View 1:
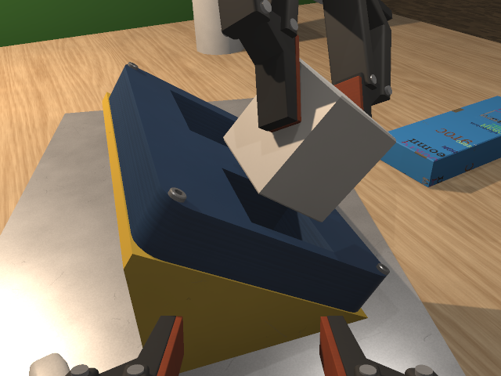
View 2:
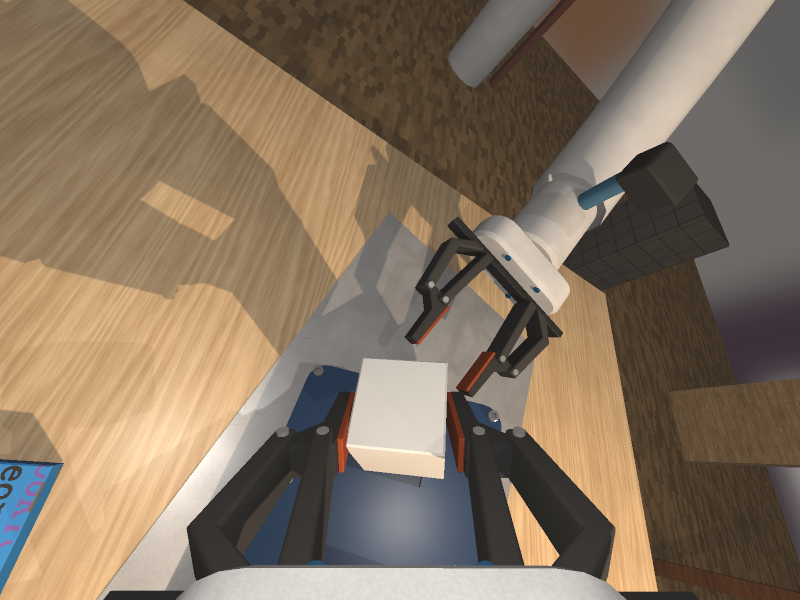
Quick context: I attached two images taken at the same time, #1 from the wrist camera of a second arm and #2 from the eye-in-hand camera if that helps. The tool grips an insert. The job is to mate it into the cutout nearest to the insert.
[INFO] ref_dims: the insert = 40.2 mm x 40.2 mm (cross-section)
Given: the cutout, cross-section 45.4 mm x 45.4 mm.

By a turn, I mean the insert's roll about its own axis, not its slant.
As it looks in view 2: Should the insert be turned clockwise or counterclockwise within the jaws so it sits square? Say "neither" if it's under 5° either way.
Counterclockwise

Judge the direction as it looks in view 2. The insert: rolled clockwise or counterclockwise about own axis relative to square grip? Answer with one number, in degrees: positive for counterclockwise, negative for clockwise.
-7
